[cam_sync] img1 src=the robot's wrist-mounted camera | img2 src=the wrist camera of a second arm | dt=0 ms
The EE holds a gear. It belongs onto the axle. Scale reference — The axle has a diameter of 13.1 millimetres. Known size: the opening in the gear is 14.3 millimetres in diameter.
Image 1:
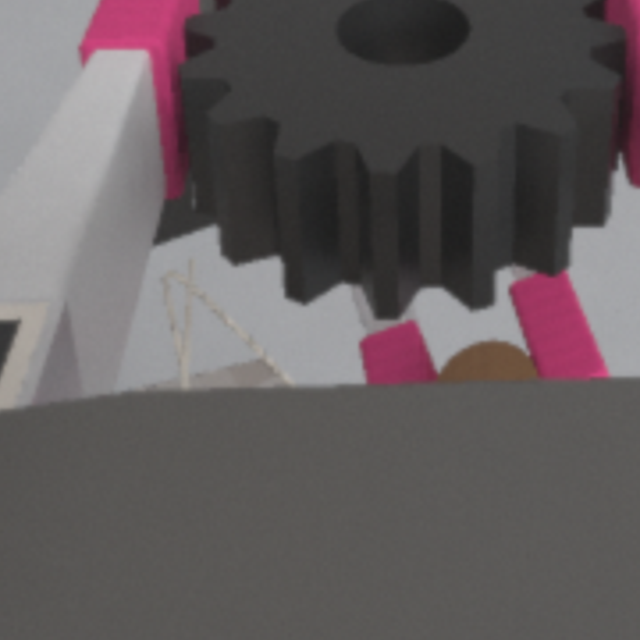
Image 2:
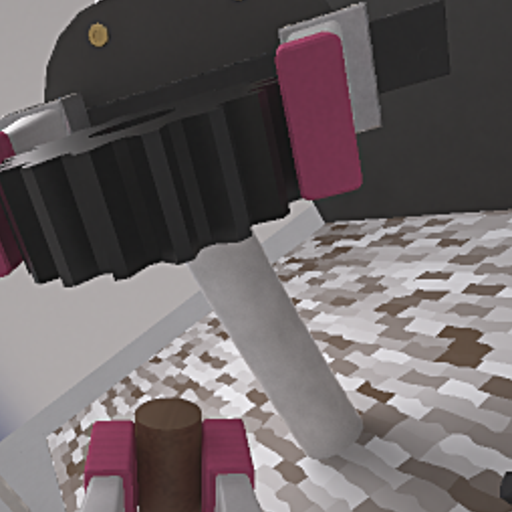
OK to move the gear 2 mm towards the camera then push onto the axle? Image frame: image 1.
No. Tilt the gear's rear end 15.2° left, pivoting on its leading end. Then make that move, and slide it straight on.
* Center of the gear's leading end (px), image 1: (405, 158)
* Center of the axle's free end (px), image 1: (485, 385)
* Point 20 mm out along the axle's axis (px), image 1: (443, 272)
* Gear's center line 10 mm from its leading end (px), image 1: (404, 83)
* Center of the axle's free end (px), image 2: (168, 412)
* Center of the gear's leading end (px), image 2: (162, 229)
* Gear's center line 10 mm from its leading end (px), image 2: (145, 168)
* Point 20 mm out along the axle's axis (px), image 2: (166, 315)
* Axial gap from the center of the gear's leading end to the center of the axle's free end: 36 mm
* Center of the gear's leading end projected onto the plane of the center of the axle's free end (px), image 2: (166, 418)
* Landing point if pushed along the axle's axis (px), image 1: (483, 370)
